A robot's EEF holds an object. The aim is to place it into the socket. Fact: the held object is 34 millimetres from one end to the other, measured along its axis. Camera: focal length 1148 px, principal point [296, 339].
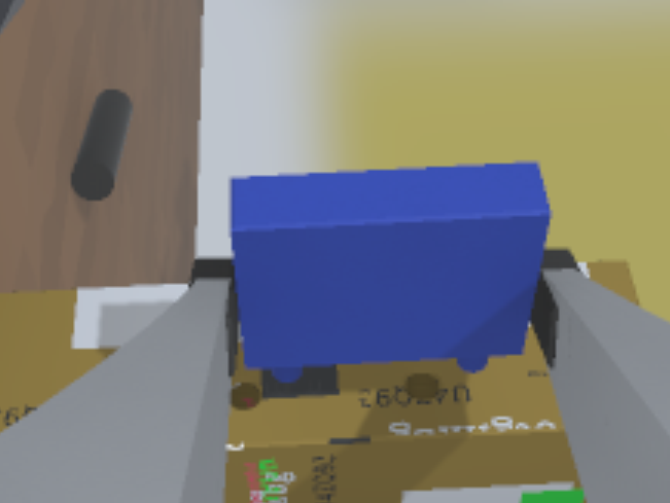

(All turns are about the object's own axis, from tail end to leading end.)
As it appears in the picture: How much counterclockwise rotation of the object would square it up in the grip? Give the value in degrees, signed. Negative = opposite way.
-1.8
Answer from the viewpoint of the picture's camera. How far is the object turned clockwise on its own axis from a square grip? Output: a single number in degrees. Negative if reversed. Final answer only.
-1.8
